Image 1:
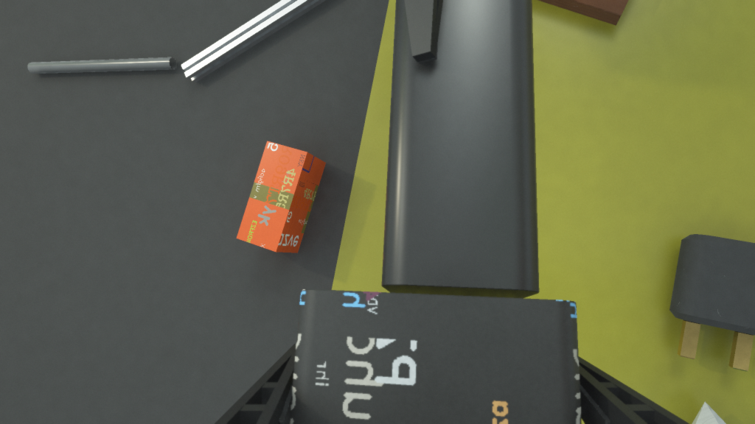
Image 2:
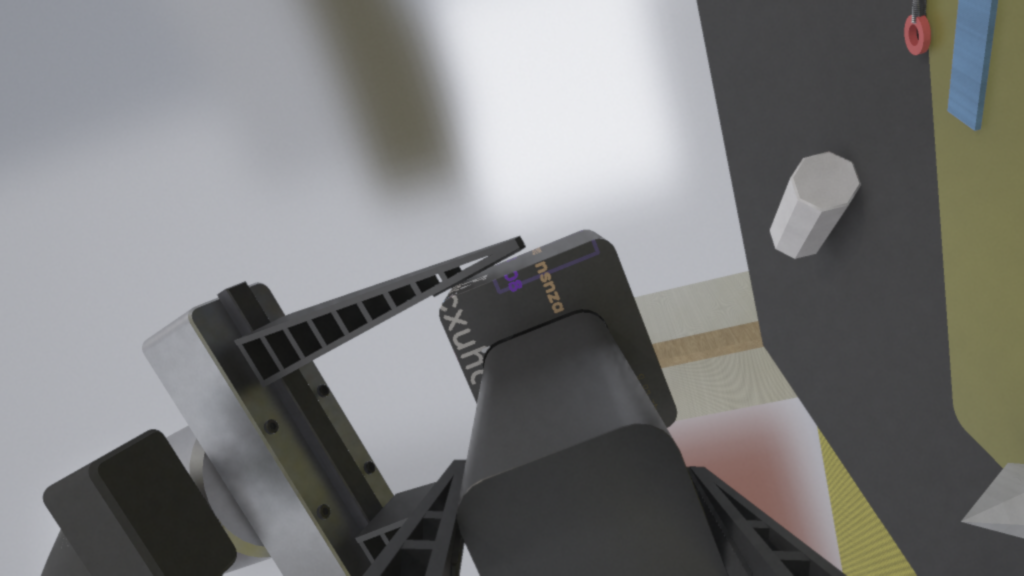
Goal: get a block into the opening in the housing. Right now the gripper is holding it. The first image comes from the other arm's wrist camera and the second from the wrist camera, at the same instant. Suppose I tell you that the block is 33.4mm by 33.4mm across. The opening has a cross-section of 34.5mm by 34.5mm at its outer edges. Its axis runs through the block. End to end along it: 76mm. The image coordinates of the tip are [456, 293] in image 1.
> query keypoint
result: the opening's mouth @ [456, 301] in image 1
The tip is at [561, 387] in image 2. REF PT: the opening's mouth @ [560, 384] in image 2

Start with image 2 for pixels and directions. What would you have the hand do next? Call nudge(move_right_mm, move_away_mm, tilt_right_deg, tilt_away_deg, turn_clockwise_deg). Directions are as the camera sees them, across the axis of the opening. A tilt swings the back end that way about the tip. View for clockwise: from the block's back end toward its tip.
nudge(-0.1, 0.0, 0, 0, 0)
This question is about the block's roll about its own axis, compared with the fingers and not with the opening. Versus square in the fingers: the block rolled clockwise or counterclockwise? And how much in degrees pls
Counterclockwise, 24°
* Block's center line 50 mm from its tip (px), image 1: [459, 99]
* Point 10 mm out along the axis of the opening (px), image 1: [457, 259]
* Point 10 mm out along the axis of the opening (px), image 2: [562, 397]
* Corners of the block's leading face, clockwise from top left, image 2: [477, 352], [598, 305], [643, 420], [525, 465]
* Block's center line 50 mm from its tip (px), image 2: [578, 473]
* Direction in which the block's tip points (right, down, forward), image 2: [0.01, -0.17, 0.99]
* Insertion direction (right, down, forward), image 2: [0.01, -0.17, 0.99]
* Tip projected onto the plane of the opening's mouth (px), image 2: [560, 384]
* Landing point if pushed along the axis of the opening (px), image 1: [456, 301]
